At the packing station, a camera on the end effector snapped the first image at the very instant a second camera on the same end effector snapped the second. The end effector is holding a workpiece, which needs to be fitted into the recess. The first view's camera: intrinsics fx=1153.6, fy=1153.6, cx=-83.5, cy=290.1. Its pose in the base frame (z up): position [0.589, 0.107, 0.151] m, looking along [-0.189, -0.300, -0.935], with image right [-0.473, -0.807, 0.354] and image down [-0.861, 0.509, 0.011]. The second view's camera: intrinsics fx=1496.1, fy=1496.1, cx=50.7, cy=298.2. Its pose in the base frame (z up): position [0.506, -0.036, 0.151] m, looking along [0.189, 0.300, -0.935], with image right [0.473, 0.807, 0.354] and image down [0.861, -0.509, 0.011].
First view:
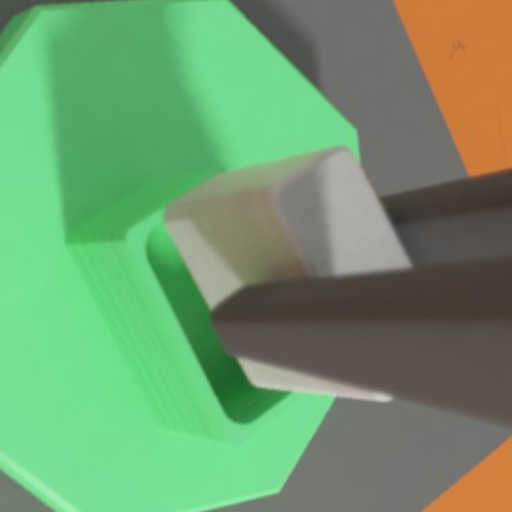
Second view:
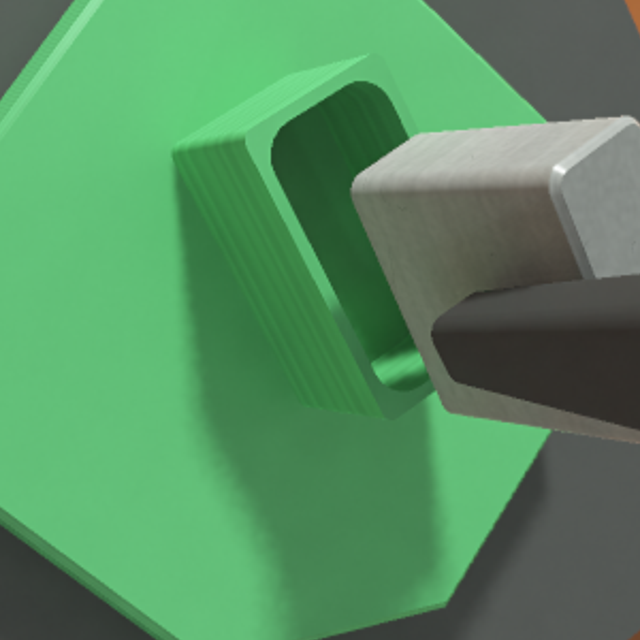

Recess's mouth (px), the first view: (228, 308)
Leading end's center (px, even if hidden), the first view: (239, 280)
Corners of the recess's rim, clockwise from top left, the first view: (135, 237), (222, 180), (316, 375), (235, 436)
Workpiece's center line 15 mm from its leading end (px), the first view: (312, 276)
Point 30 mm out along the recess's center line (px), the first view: (411, 316)
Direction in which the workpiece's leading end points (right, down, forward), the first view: [-0.25, 0.02, 0.97]
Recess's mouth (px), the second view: (383, 237)
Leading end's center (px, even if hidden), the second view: (434, 275)
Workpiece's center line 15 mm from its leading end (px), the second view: (559, 280)
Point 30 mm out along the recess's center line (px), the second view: (608, 226)
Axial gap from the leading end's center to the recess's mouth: 5.1 mm
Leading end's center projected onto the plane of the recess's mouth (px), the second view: (402, 275)
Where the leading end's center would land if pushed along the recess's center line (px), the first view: (214, 279)
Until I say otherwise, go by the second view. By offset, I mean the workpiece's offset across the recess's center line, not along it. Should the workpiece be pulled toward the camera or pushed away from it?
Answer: pulled
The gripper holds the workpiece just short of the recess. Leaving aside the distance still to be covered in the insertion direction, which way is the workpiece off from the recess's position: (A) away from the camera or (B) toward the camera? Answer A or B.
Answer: A
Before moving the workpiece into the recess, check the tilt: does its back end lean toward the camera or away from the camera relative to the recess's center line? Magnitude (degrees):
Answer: Away, 6°
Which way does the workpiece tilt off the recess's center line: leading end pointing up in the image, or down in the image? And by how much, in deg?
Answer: Up, 2°
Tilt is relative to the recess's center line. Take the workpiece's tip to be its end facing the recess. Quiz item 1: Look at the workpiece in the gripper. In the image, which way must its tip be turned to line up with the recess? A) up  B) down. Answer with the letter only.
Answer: B
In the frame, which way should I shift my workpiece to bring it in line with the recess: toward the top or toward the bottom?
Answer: top
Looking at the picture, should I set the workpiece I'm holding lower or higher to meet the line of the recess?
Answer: higher
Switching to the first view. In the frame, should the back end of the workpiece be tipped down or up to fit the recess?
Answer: down
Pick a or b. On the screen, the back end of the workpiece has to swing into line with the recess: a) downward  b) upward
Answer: a
